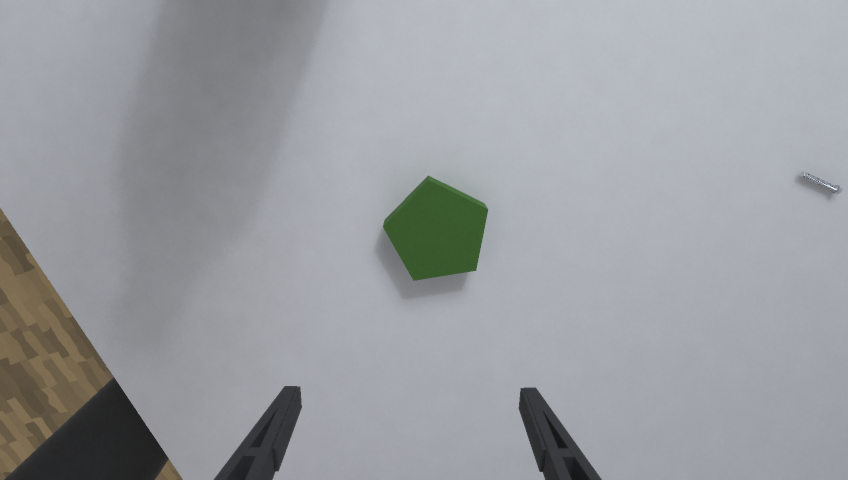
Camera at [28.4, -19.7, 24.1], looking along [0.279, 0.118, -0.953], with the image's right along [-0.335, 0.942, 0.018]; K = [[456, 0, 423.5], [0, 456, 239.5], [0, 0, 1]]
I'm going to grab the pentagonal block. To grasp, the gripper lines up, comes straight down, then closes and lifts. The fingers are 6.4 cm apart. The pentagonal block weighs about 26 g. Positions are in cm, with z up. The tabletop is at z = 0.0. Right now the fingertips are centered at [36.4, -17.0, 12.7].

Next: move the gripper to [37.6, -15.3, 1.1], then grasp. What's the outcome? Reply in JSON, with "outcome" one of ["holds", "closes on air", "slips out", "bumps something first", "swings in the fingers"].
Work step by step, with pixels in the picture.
Open fingertips: [377, 288] and [493, 289]
Their height above the table: 1.1 cm
Way in: clear.
Between the pads: nothing. They close 0.3 cm to the side of it.
Answer: {"outcome": "closes on air"}

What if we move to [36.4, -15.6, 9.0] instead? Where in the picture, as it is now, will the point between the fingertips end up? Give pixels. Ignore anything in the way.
[447, 345]

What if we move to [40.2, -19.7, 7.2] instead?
[321, 368]

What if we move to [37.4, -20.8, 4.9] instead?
[325, 282]

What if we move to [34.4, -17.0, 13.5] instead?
[436, 353]

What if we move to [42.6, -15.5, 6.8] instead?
[397, 432]

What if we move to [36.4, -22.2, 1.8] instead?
[316, 233]

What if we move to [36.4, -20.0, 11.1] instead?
[321, 339]
